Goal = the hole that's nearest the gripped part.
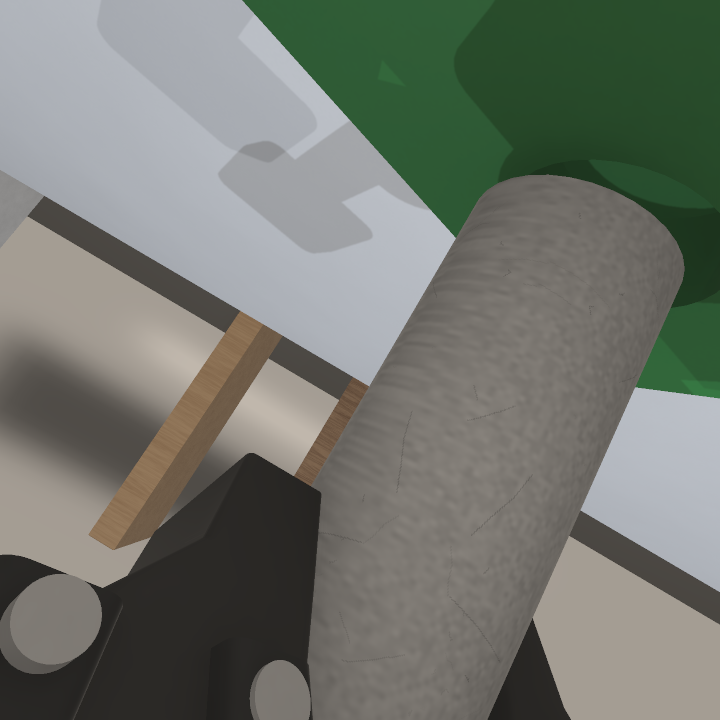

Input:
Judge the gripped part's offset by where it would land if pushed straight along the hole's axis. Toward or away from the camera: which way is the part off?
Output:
Toward the camera
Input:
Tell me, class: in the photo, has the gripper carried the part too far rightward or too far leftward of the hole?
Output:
It has carried it too far leftward.
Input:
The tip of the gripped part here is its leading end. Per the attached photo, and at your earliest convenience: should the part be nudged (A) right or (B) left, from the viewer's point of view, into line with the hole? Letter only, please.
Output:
A
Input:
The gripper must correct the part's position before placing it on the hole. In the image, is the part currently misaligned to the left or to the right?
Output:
To the left
